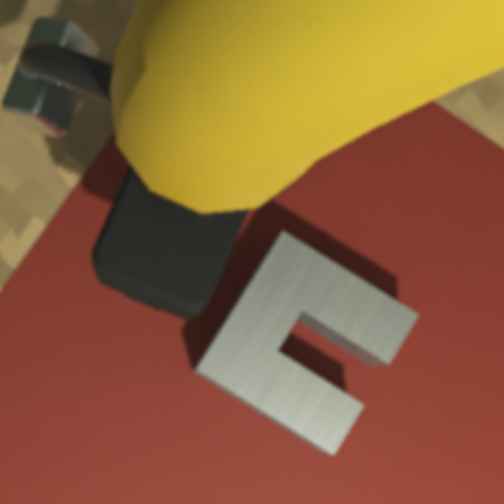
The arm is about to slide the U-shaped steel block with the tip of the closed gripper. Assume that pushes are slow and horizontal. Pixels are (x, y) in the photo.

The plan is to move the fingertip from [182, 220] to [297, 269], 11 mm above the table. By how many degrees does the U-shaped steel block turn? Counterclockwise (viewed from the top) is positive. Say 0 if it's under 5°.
-17
